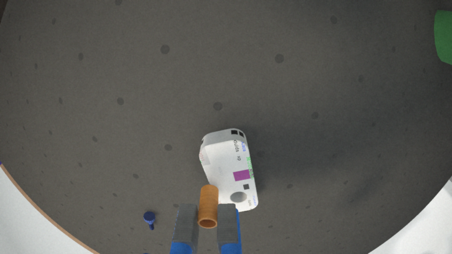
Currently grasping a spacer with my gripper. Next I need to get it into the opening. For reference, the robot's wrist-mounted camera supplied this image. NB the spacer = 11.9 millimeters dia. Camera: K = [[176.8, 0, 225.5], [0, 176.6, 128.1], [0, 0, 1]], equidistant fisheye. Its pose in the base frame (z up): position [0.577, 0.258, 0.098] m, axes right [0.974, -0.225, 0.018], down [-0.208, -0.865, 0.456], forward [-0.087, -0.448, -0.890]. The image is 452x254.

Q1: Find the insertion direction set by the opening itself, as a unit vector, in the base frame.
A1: [0.00, 0.00, -1.00]

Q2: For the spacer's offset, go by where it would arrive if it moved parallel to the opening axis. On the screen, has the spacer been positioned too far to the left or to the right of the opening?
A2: It has been positioned too far to the left.

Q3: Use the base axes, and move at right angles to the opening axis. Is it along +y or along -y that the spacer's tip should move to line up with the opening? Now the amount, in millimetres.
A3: -y, 14 mm

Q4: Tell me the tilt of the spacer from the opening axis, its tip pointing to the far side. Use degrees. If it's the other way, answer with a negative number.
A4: 0

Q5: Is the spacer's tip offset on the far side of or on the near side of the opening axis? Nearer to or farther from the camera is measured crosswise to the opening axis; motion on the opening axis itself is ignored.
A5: Near side

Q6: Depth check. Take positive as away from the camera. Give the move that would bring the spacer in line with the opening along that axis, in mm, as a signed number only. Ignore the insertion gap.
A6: +10

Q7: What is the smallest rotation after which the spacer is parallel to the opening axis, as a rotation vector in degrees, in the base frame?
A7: [0, 0, 0]

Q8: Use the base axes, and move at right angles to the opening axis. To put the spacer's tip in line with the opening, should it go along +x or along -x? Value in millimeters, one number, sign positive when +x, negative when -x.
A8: 17

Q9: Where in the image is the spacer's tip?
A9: (209, 190)

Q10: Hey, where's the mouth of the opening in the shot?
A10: (238, 197)

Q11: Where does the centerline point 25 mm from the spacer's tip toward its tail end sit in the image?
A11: (207, 221)

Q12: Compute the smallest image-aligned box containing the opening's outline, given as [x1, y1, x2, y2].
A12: [230, 192, 247, 202]

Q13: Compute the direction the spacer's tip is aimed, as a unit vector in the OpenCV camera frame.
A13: [-0.02, -0.46, 0.89]

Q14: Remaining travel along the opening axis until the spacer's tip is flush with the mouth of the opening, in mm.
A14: 1 mm

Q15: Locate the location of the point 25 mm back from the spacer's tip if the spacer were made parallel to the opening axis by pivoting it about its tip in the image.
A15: (207, 221)
